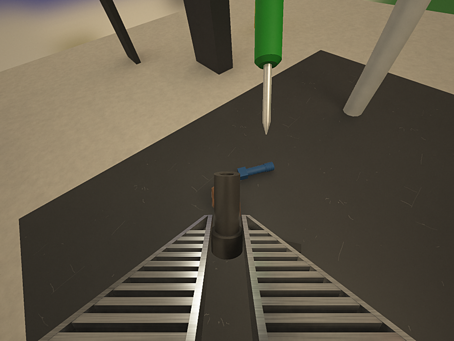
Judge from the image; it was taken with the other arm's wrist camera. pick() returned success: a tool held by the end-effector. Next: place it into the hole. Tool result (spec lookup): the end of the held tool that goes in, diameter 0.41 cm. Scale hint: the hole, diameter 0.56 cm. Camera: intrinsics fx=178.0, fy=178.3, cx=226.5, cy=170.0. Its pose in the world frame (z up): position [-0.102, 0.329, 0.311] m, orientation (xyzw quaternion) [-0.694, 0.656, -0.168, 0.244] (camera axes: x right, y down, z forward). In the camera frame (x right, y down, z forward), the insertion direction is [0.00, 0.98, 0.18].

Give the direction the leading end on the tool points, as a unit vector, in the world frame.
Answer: [-0.75, -0.01, -0.66]

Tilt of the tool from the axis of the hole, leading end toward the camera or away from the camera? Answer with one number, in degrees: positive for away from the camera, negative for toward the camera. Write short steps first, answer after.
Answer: If it were straight, the tool would be seen about 91° from end-on
It's seen about 94° from end-on
Its tail end leans 94 - 91 = 3° away from the camera, so its leading end points toward the camera
Final answer: -3

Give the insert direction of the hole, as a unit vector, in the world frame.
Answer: [-0.72, 0.00, -0.70]

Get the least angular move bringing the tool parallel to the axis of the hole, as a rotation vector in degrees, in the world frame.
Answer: [0, -3, 0]

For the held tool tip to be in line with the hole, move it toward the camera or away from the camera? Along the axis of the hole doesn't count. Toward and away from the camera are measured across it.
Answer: toward

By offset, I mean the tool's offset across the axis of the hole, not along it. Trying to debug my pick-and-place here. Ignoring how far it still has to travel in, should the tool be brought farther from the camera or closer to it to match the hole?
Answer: Closer

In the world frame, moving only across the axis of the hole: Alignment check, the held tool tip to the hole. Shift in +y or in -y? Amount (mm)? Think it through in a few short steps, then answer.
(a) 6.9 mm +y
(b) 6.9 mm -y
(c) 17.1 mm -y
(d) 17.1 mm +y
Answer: Move right ≈ -17.1 mm, along [0.00, -1.00, 0.00]
Move away from the camera ≈ -23.8 mm, along [0.70, 0.00, -0.72]
y: -17.1 × -1.0 + -23.8 × 0.0 = 17.1 mm
Final answer: d
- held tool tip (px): (266, 134)
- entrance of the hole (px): (227, 173)
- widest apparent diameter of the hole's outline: 14 px
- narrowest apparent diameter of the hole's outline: 3 px
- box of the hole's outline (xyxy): [220, 172, 233, 175]
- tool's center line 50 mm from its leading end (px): (268, 26)
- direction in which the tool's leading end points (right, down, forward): [0.00, 0.99, 0.12]

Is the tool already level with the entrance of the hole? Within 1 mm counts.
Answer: no
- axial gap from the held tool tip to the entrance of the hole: 16.0 mm
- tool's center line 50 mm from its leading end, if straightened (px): (270, 22)
